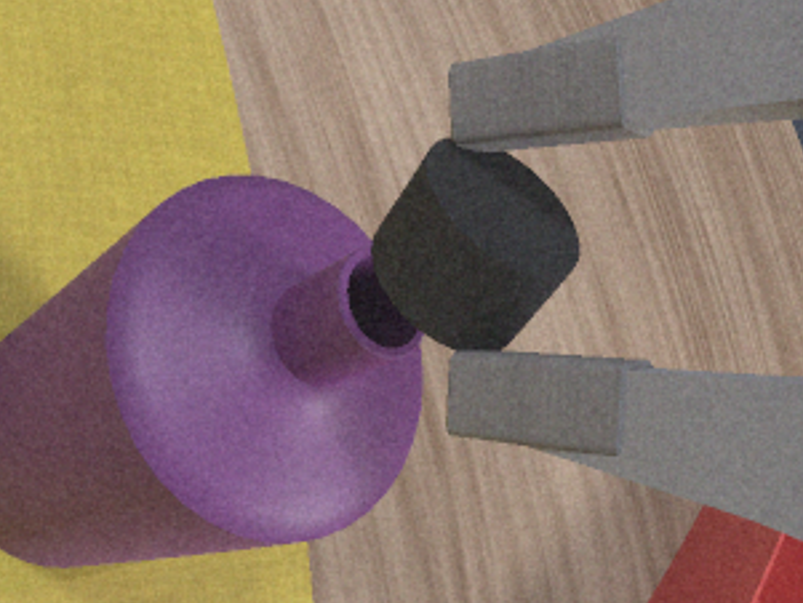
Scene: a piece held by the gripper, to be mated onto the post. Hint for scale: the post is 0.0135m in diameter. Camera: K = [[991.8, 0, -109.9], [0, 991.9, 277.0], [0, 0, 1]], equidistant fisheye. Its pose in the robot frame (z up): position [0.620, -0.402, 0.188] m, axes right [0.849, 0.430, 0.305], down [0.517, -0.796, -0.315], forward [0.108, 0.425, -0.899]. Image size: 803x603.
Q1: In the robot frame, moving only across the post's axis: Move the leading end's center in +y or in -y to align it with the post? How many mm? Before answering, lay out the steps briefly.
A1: Move down in the image ≈ -1.1 mm, along [0.75, -0.66, 0.02]
Move away from the camera ≈ 0.3 mm, along [0.66, 0.74, 0.13]
y: -1.1 × -0.66 + 0.3 × 0.74 = 0.9 mm
=> +y, 0.9 mm

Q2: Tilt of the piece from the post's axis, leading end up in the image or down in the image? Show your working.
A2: Leading end at (445,283)
10 mm back along its center line: (494,219)
If it were straight, that would be at (508,252)
The difference has a component of 36.6 px up in the image
At about 10.17 px/mm, that's 36.6 / 10.17 = 3.6 mm
Its rear end leans asin(3.6 / 10) = 21° that way, so its leading end points down in the image
=> down

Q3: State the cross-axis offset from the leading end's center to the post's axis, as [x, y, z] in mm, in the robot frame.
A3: [-0.6, 1.0, 0.0]

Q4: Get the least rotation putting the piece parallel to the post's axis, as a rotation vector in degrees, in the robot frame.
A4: [18, 12, 3]

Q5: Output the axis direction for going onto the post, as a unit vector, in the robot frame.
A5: [0.10, 0.08, -0.99]

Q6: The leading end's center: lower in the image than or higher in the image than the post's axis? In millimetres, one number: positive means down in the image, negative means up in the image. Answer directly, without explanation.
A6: +1.1

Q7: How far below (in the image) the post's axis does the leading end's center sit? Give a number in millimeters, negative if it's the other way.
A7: +1.1
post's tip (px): (385,301)
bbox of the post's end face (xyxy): [338, 245, 429, 358]
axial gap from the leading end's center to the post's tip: 10.4 mm
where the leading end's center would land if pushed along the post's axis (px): (387,311)
